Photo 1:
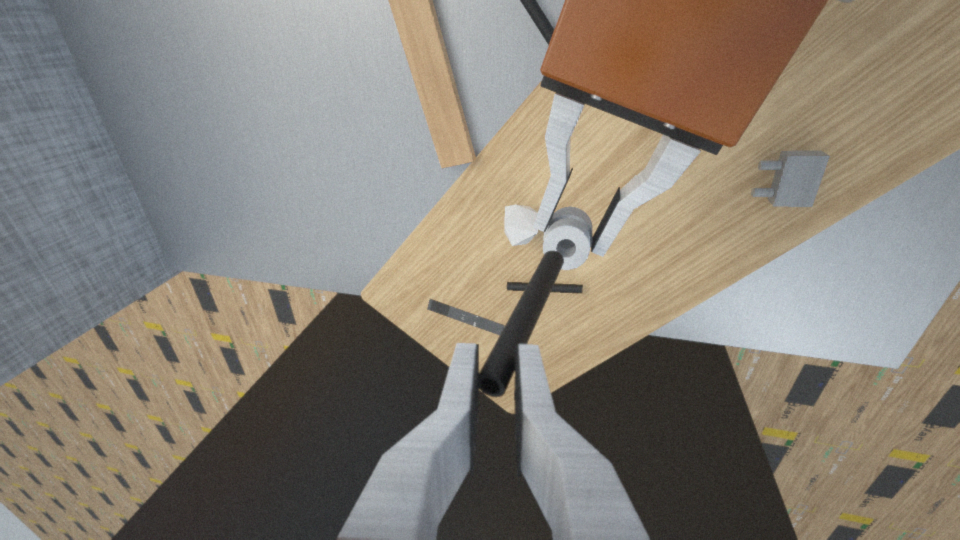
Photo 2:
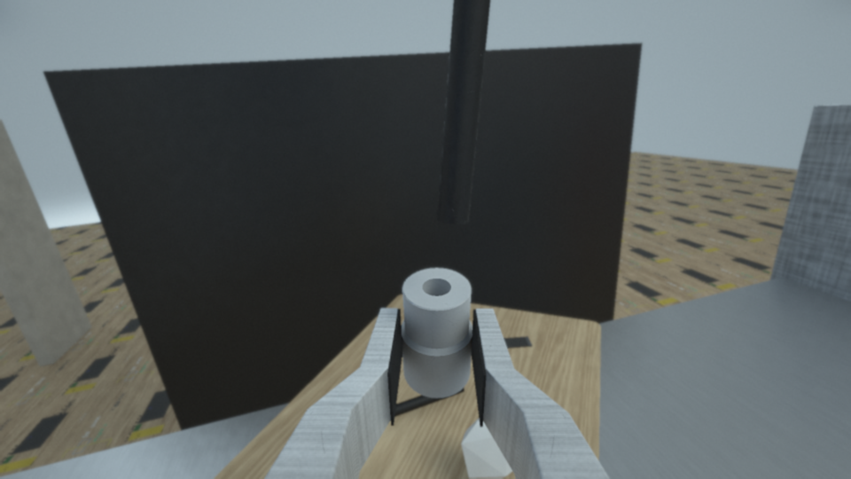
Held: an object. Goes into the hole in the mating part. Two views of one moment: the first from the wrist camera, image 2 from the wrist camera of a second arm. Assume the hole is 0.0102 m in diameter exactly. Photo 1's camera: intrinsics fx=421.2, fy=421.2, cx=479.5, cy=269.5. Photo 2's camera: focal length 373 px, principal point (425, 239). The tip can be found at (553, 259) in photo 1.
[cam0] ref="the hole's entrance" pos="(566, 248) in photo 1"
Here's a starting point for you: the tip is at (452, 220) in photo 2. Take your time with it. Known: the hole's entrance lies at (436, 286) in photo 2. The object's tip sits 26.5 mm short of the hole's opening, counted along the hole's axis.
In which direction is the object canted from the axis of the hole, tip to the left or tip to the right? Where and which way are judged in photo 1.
Right

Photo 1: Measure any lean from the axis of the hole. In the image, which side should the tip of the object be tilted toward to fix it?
Left

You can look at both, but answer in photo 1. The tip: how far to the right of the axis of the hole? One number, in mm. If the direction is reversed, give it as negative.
-5

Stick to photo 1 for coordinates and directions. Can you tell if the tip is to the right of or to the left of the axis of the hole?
Left

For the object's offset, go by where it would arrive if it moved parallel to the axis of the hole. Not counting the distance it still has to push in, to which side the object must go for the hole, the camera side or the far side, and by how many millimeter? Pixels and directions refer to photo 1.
To the far side, 1 mm.

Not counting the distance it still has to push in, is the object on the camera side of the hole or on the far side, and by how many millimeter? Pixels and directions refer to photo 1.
On the camera side, 1 mm.

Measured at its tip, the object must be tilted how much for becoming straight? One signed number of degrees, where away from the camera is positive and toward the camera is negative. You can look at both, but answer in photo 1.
+12°

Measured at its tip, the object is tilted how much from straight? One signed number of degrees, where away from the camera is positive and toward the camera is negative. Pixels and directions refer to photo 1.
-12°
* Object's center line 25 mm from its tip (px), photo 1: (539, 288)
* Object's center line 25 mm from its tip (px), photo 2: (459, 137)
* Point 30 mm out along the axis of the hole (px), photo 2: (436, 209)
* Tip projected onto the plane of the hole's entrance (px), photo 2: (451, 287)
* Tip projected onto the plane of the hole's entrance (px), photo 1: (557, 243)

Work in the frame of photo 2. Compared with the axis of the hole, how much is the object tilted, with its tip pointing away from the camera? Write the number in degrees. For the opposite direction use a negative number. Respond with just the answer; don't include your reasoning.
-14
